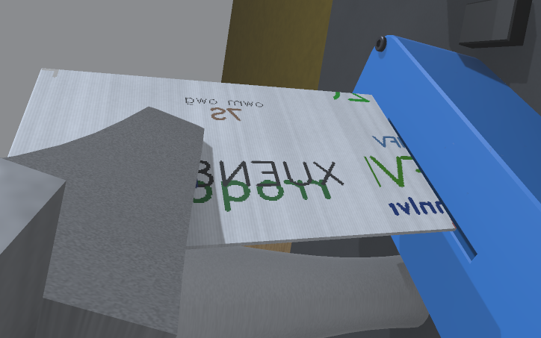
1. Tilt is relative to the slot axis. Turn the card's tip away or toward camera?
away

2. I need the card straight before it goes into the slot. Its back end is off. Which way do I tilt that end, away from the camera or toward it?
Toward the camera.

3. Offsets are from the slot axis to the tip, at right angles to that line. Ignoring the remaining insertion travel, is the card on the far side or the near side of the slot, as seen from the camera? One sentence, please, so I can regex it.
It is on the near side.

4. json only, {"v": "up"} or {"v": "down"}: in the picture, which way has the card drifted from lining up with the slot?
{"v": "up"}

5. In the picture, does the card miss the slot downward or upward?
It misses upward in the picture.

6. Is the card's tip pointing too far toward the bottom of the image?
No

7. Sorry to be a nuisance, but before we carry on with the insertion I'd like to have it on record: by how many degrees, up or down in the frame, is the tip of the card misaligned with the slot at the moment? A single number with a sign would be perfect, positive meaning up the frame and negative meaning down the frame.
+4.8°

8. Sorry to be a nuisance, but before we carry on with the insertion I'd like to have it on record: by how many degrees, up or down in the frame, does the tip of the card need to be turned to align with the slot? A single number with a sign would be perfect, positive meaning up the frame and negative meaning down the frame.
-4.8°
